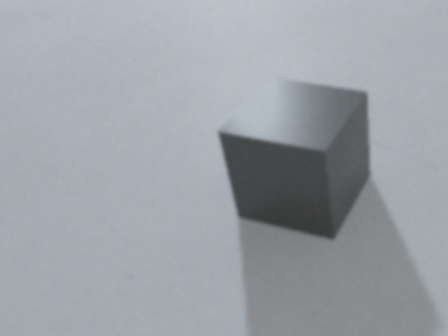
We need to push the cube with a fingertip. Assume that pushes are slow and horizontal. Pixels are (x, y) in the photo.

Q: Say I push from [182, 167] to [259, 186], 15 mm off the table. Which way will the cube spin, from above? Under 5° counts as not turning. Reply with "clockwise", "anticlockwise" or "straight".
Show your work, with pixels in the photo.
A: In the photo, it goes mostly right.
The center of mass is at [302, 155].
The push's line passes below the center of mass.
Pushing right, below the center of mass, turns it counterclockwise.
Answer: anticlockwise
